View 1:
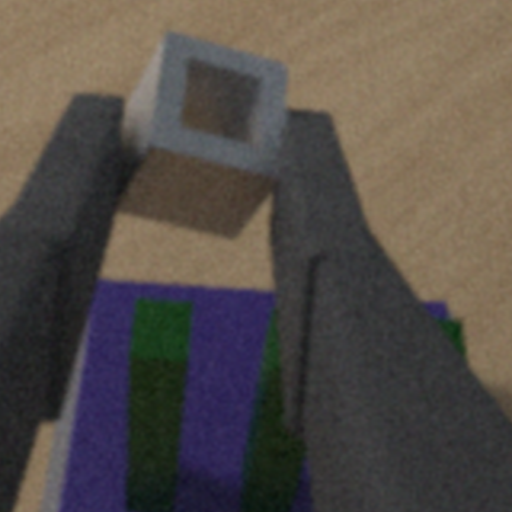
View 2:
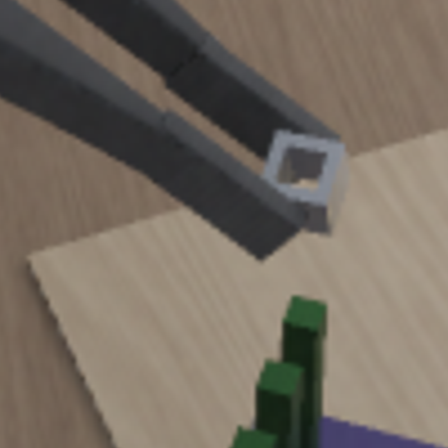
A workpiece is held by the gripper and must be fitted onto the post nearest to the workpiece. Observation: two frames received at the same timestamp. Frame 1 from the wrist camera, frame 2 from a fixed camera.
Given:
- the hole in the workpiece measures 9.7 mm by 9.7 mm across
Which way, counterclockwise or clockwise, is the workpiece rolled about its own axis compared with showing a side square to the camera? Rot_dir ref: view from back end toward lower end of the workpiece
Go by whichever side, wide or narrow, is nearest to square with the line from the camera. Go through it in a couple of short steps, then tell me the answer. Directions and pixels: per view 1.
Across its lower end, its midline runs from (119, 152) to (239, 182)
Square to the camera, that would run from (127, 131) to (233, 204)
So it's rolled about 23° counterclockwise
So: Counterclockwise

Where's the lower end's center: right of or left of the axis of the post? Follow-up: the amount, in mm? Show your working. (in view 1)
Lower end at (180, 167), post at (161, 328)
Gap along the axis ≈ 40.4 mm
Pushed straight on, it lands at (169, 329)
Its miss has a component of 7.6 px right
Scale that way ≈ 6.64 px/mm
Offset = 7.6 / 6.64 = 1.1 mm
So: 1.1 mm right

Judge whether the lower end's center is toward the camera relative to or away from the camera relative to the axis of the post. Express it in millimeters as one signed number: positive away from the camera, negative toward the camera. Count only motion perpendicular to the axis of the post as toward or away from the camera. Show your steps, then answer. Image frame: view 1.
View 1: lower end at (180, 167), post at (161, 328)
View 2: lower end at (308, 200), post at (304, 312)
Let g be the gap along the axis, d the offset away from view 1's camera, and s the offset to the right in view 1
s ≈ 1.1 mm
In view 1 it looks 18.2 mm out along the axis: 0.45 g + 0.89 d - 0.01 s = 18.2
In view 2 it looks 25.6 mm out along the axis: 0.65 g - 0.17 d - 0.74 s = 25.6
Solving: g = 40.6 mm, d = -0.1 mm
So: -0.1

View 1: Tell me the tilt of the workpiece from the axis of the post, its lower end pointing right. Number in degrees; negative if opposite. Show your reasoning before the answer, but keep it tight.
Lower end at (180, 167)
10 mm back along its center line: (207, 125)
If it were straight, that would be at (183, 117)
The difference has a component of 24.2 px right
At about 8.32 px/mm, that's 24.2 / 8.32 = 2.9 mm
Its back end leans asin(2.9 / 10) = 17° that way, so its lower end points left
So: -17

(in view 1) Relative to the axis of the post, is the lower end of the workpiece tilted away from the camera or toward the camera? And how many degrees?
4 degrees away
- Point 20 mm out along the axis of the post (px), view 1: (166, 255)
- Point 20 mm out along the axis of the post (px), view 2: (307, 256)
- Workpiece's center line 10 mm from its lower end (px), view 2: (303, 178)
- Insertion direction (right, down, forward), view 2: [-0.02, 0.74, 0.67]
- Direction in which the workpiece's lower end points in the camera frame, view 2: [0.12, 0.54, 0.83]
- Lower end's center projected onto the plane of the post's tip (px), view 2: (303, 315)

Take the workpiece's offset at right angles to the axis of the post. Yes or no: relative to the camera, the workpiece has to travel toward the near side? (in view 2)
No

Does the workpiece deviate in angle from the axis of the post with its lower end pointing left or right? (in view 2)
Right

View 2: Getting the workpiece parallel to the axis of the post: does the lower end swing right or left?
Left
